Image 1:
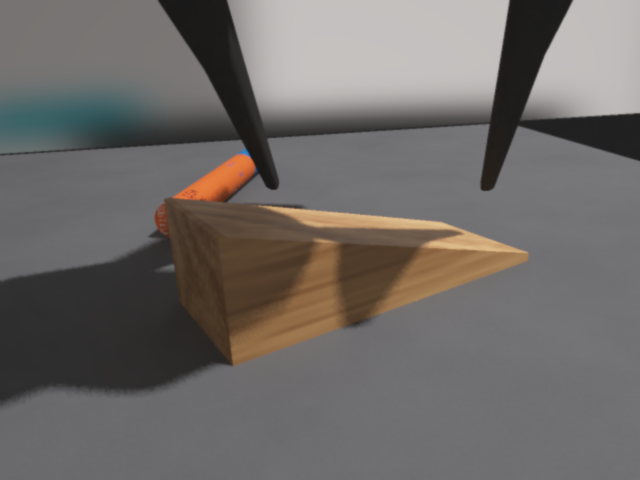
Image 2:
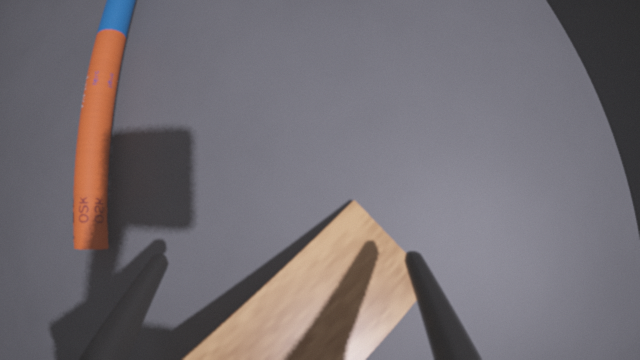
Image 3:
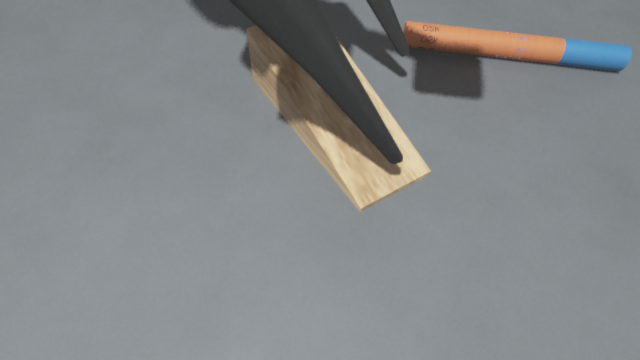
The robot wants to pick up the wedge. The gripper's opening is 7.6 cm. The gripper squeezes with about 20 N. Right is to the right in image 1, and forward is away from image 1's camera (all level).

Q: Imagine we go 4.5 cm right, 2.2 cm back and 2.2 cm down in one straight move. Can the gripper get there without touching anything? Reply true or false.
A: false
